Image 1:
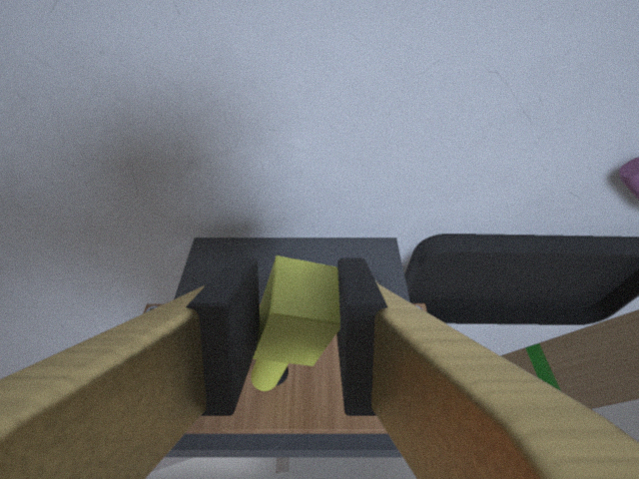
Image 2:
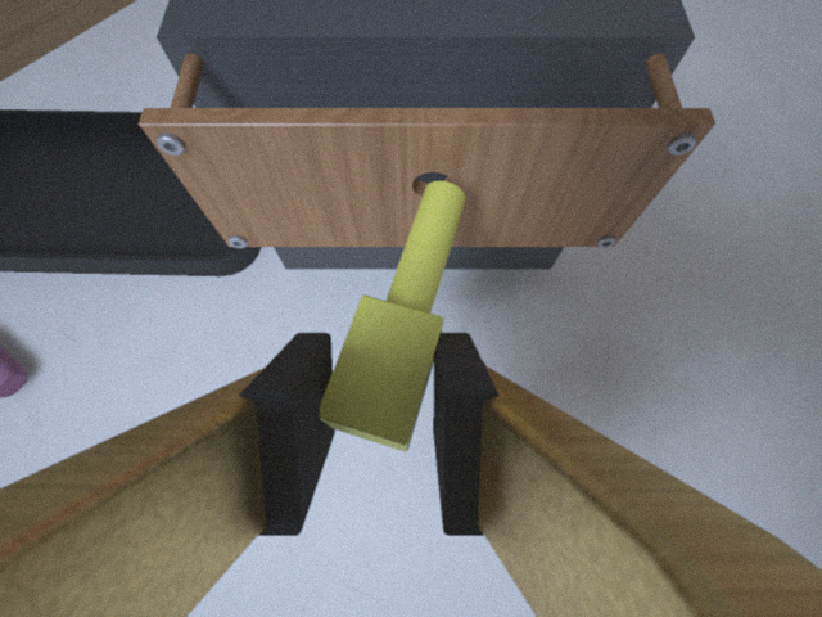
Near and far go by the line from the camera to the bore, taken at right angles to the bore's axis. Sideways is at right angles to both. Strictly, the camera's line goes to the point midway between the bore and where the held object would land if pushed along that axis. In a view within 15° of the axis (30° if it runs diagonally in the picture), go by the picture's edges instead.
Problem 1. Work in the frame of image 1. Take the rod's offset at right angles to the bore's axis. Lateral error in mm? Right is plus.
-5 mm
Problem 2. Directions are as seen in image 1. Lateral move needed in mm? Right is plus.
5 mm
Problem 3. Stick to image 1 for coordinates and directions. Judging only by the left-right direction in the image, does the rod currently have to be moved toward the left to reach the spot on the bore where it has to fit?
No
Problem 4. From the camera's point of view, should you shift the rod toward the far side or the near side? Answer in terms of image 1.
The far side
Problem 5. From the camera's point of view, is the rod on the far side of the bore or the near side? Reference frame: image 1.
The near side
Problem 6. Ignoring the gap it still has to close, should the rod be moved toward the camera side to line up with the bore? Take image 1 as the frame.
No
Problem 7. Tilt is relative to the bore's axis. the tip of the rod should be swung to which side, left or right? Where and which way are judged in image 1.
right
